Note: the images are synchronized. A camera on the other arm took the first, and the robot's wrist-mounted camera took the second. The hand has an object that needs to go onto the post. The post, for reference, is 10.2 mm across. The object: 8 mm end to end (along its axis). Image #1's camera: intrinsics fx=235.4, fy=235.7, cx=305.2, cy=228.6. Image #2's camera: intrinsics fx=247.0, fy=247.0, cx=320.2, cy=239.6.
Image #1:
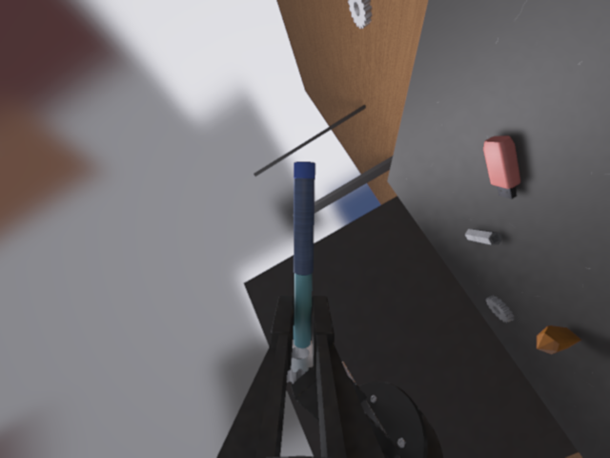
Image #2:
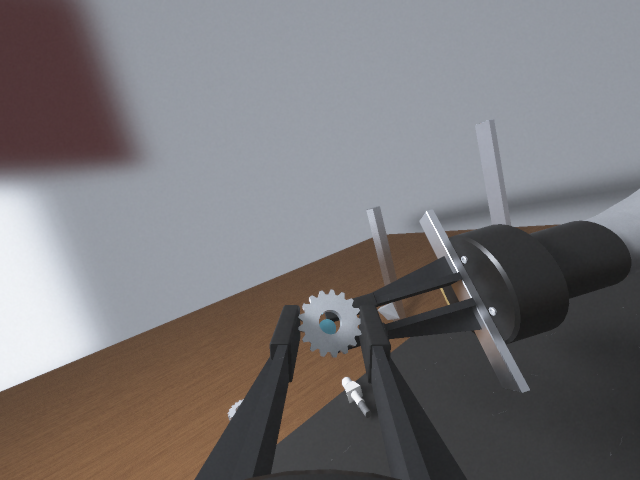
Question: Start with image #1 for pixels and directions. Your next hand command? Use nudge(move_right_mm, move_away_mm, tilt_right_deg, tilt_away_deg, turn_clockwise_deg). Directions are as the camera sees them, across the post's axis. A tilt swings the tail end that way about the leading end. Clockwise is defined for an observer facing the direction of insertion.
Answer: nudge(1.9, 1.7, -1, 5, 0)
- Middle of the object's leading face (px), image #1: (299, 352)
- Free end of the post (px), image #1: (302, 342)
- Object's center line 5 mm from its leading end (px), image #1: (299, 360)
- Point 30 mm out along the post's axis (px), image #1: (301, 385)
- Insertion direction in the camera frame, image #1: [0.01, -0.98, -0.19]
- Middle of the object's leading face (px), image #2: (329, 323)
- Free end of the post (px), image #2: (327, 328)
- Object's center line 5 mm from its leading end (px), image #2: (330, 322)
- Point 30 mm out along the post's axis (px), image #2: (326, 323)
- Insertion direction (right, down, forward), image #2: [0.03, 0.40, 0.91]
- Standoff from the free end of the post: 5 mm
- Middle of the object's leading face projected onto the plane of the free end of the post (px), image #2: (329, 324)
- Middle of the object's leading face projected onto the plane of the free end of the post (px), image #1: (299, 344)
